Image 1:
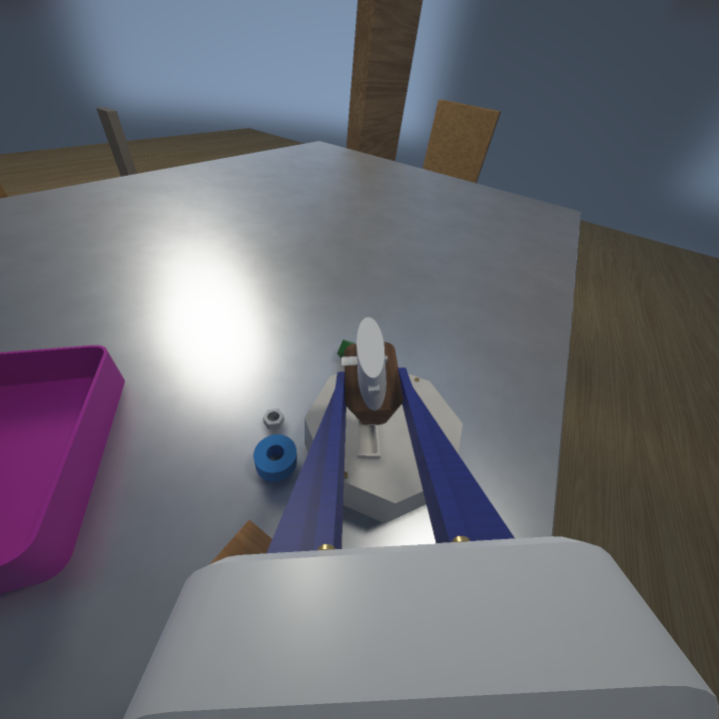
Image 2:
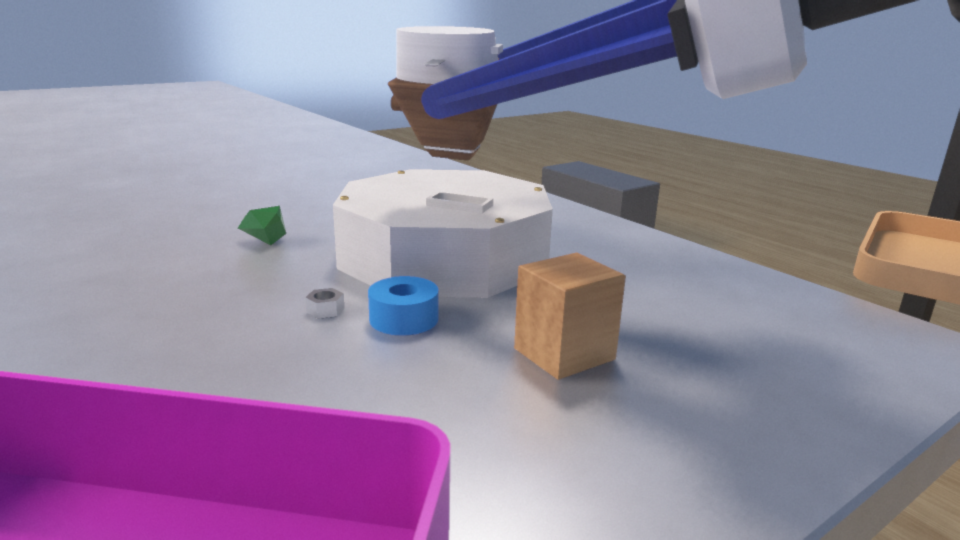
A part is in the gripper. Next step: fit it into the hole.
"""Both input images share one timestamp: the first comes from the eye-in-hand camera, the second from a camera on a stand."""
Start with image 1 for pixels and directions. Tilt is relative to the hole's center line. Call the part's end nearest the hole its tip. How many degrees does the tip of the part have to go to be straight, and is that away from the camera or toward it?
3°, toward the camera

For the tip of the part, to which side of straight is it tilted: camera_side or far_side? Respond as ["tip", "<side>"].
["tip", "far_side"]

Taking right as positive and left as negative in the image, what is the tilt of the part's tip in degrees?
10°

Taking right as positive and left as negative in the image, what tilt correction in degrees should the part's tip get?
-10°

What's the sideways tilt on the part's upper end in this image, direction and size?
Left, 10°

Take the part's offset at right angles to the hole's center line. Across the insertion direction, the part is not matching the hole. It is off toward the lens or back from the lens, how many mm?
Back from the lens, 5.1 mm.

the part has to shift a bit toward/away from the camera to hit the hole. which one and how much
toward, 5.1 mm

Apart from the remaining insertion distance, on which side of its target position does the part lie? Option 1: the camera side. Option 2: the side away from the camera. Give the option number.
2
